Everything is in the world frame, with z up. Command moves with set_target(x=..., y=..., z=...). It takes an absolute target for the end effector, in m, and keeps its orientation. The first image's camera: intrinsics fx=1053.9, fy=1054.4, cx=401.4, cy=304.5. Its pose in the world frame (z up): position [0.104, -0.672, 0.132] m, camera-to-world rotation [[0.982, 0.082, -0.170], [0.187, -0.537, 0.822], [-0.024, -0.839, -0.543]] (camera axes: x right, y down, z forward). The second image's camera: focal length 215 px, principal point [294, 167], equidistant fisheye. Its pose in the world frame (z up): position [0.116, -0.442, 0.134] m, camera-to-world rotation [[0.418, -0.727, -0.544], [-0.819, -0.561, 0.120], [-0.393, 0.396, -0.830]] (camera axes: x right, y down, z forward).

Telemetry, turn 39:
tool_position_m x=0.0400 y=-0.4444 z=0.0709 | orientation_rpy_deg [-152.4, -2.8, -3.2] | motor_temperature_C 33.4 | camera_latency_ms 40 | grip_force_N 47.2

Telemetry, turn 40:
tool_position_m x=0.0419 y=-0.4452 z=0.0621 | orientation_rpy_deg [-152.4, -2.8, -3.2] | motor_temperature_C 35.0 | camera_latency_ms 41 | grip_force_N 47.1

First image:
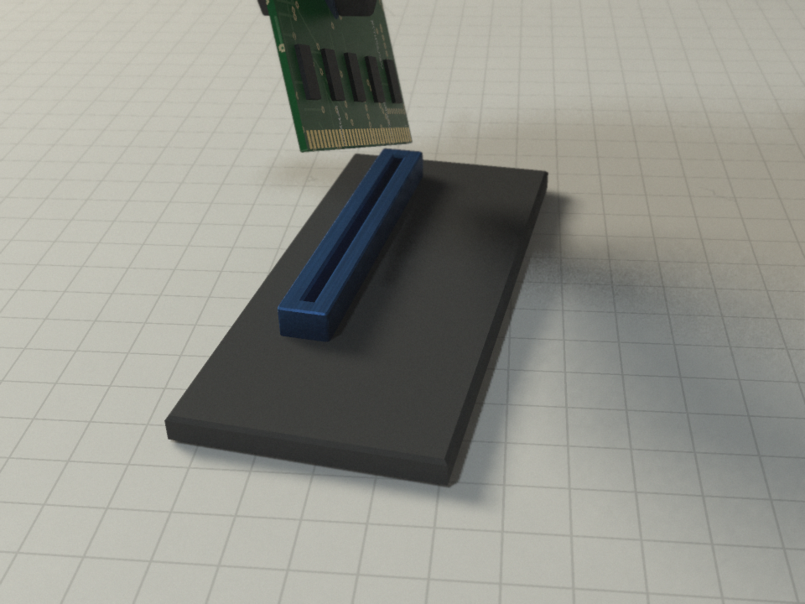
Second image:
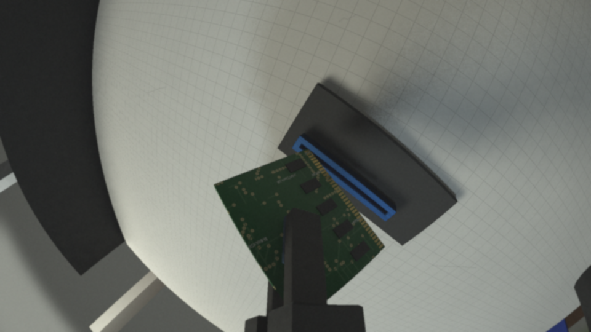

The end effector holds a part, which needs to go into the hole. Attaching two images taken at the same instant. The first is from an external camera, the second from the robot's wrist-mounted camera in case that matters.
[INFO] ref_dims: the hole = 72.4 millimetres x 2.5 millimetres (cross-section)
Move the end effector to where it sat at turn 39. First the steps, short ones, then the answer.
Now at x=0.0419 y=-0.4452 z=0.0621
Move by x=-0.0019 y=0.0008 z=0.0088
x: 0.0419 - 0.0019 = 0.0400
y: -0.4452 + 0.0008 = -0.4444
z: 0.0621 + 0.0088 = 0.0709
Final answer: set_target(x=0.0400, y=-0.4444, z=0.0709)
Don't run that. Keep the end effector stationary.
set_target(x=0.0419, y=-0.4452, z=0.0621)
